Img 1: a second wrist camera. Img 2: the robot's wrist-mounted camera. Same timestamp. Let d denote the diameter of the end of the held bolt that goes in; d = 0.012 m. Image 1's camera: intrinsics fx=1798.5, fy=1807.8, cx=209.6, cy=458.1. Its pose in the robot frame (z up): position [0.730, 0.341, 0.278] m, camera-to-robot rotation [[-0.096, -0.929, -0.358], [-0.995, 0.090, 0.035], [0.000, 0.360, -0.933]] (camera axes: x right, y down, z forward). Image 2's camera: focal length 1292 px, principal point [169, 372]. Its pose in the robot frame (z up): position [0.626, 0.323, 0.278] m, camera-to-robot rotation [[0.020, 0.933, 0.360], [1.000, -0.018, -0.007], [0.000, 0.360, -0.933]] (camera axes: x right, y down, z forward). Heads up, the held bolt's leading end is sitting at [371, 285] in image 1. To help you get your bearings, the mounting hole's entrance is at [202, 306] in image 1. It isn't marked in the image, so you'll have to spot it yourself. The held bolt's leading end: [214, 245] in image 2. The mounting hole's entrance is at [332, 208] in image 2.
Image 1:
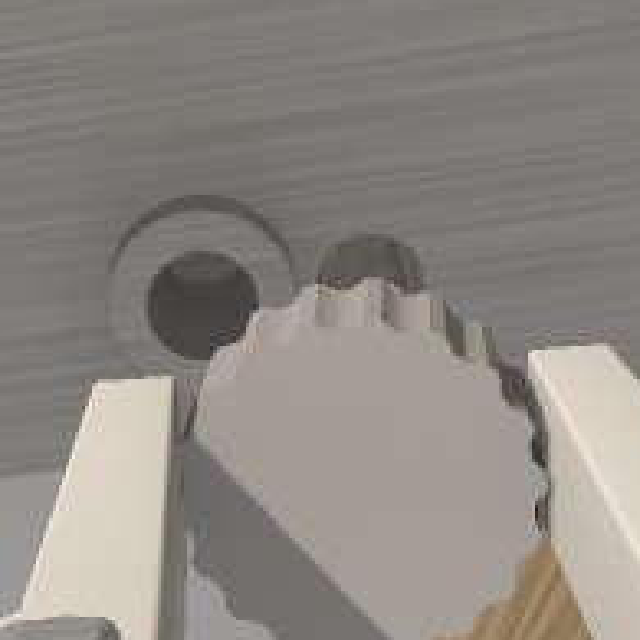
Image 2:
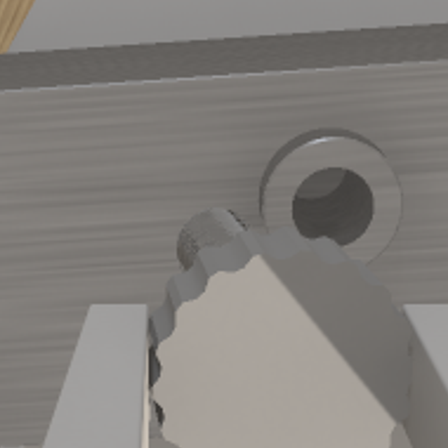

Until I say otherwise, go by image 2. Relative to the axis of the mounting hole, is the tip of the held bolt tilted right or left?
left
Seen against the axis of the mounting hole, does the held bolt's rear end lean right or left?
right
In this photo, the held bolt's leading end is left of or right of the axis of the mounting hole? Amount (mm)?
left, 18.5 mm
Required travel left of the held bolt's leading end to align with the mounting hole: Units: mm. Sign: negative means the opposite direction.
-18.5
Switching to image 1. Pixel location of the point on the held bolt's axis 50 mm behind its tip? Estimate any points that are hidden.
[360, 465]
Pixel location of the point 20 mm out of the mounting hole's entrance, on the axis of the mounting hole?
[201, 361]
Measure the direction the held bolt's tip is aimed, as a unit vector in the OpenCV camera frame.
[0.10, -0.38, 0.92]
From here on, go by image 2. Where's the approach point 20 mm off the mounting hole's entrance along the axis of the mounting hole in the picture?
[349, 242]
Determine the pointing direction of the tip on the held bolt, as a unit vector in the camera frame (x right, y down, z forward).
[-0.10, -0.35, 0.93]
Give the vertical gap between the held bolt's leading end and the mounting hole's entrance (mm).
9.0 mm
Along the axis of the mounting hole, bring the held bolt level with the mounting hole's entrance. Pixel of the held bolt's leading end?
[213, 230]
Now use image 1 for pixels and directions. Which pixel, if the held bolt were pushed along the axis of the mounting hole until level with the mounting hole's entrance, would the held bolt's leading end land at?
[364, 263]
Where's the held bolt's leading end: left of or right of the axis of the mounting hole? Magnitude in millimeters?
right, 18.5 mm
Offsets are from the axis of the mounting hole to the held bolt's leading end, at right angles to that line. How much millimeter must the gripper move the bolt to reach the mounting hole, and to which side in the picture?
18.5 mm to the left
